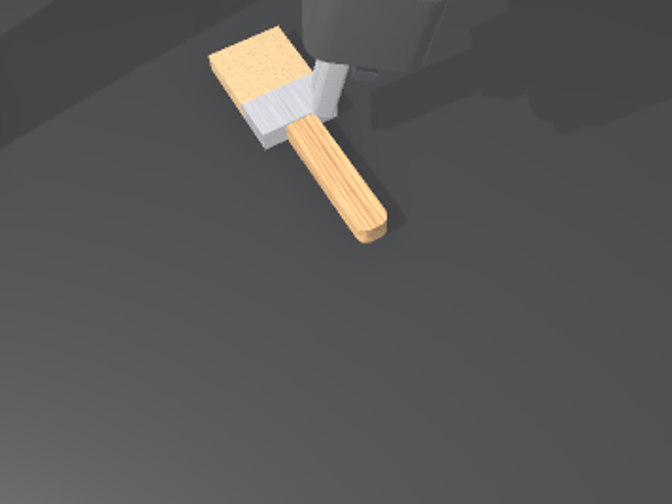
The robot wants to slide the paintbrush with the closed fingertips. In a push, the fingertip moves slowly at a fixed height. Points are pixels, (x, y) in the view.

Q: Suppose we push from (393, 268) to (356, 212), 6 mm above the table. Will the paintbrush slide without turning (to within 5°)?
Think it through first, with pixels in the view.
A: In the view, it goes mostly up.
The center of mass is at (294, 117).
The push's line passes through the center of mass.
Pushing up, through the center of mass, slides it with almost no turn.
Answer: Yes
